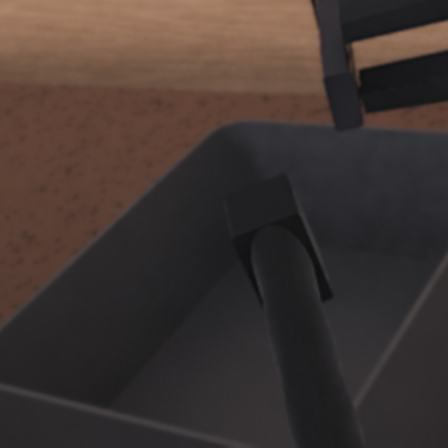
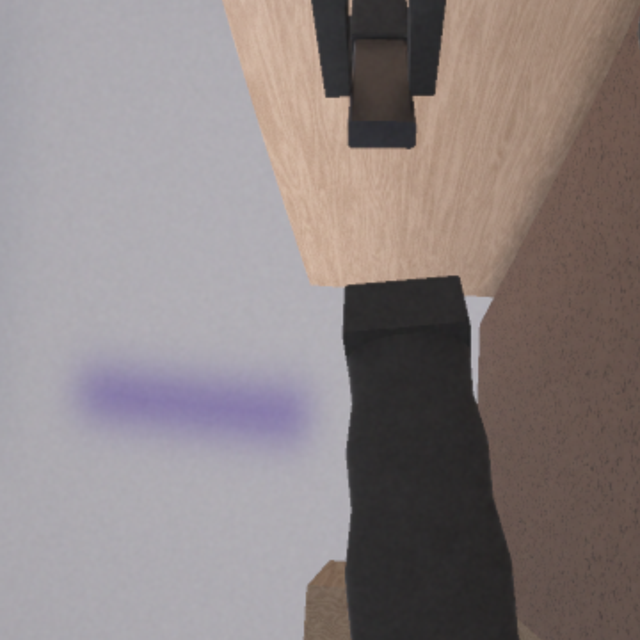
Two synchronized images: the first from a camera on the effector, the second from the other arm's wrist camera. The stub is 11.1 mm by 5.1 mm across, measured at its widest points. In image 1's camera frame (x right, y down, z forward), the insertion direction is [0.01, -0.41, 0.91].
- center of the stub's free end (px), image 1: (343, 102)
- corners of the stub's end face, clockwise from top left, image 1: (321, 77), (351, 71), (365, 126), (335, 132)
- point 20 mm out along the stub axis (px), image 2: (383, 206)
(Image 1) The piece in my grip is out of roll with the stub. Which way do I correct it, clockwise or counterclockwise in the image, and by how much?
Clockwise, by 5.7°.
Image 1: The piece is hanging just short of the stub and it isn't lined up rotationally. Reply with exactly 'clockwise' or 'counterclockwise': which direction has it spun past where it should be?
counterclockwise
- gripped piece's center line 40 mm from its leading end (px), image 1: (322, 417)
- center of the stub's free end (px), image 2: (381, 135)
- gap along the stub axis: 26.3 mm
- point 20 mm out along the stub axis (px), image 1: (351, 167)
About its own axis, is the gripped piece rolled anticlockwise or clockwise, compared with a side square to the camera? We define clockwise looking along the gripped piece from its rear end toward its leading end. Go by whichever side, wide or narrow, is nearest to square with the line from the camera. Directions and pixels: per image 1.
anticlockwise
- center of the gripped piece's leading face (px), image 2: (404, 308)
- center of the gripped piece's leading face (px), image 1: (272, 225)
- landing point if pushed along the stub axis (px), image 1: (271, 133)
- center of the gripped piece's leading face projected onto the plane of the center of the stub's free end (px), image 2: (398, 201)
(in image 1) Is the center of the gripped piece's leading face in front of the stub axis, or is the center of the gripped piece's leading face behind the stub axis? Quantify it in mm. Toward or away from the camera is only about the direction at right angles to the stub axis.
behind, 5.3 mm
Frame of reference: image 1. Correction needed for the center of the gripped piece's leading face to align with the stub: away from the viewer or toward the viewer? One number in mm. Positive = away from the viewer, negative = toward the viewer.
-5.3
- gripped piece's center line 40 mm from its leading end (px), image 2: (426, 552)
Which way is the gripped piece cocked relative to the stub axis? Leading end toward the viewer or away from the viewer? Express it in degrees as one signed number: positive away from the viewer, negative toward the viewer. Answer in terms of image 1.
1.1
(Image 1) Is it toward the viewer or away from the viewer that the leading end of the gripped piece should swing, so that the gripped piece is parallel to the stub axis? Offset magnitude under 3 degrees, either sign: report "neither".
neither
